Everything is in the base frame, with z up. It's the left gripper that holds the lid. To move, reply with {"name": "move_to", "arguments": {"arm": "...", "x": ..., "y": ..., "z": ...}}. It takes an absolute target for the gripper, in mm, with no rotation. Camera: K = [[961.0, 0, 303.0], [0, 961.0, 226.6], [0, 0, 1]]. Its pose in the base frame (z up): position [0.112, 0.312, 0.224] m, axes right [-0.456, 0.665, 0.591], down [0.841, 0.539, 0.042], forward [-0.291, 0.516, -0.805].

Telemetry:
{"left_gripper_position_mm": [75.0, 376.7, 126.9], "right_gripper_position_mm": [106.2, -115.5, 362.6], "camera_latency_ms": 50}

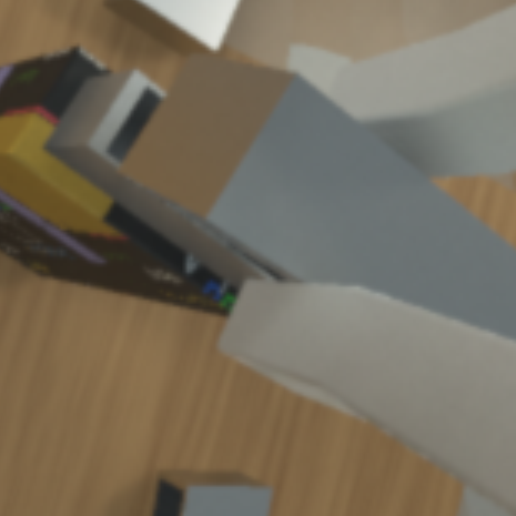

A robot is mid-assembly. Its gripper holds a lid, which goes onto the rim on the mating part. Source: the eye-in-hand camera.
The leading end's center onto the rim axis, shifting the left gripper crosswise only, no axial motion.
{"name": "move_to", "arguments": {"arm": "left", "x": 74.9, "y": 374.4, "z": 126.9}}
